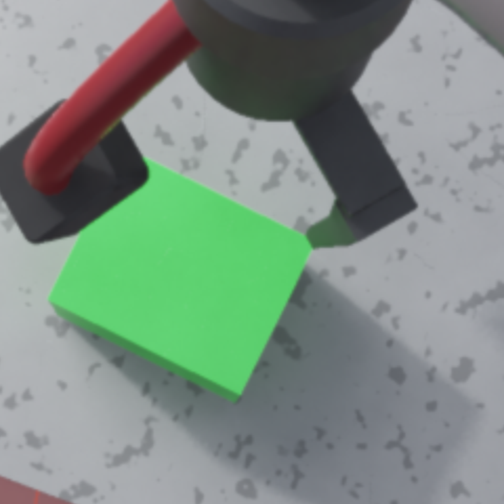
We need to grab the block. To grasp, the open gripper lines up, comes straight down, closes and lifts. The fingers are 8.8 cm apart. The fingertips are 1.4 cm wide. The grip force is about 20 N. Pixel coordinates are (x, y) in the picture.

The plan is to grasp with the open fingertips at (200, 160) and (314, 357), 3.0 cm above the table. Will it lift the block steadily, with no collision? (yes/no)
no
